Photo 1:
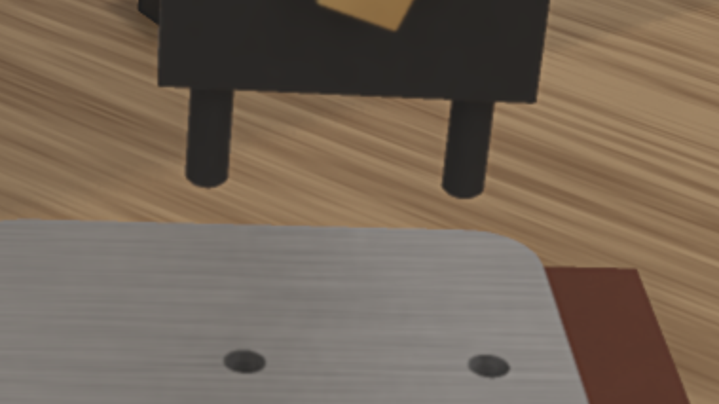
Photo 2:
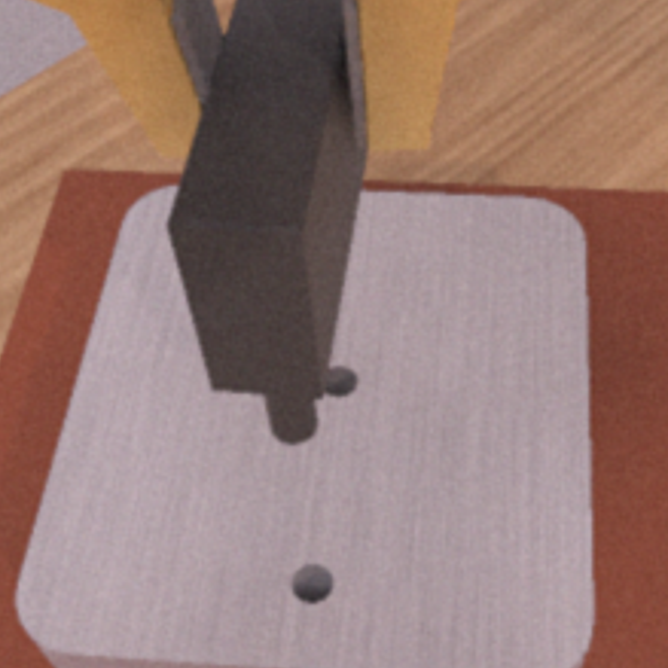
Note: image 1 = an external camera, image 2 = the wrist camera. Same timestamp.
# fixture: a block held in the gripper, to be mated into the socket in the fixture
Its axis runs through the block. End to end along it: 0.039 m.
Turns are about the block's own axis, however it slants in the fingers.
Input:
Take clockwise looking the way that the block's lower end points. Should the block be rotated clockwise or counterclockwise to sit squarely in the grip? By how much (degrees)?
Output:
Counterclockwise, 8°
